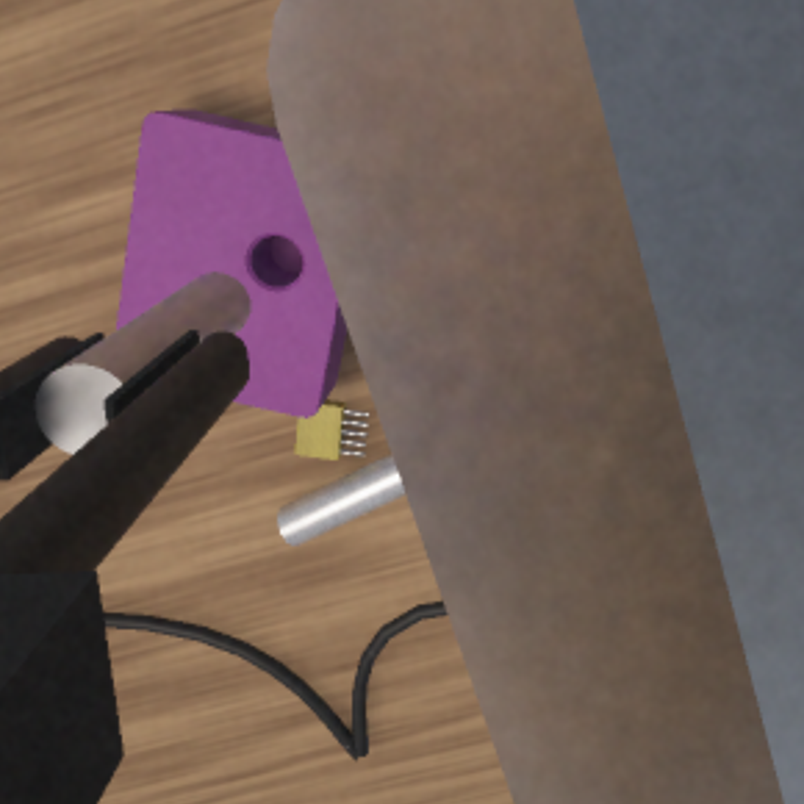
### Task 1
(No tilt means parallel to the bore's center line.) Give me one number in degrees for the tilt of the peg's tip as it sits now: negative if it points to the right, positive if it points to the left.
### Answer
+3°
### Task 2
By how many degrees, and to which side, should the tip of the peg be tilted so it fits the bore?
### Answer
3° to the right
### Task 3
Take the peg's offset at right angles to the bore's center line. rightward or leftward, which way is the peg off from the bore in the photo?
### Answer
rightward
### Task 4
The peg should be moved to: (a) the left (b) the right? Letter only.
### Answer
a
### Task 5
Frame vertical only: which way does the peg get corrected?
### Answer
Toward the bottom
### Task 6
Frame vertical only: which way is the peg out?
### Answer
Toward the top
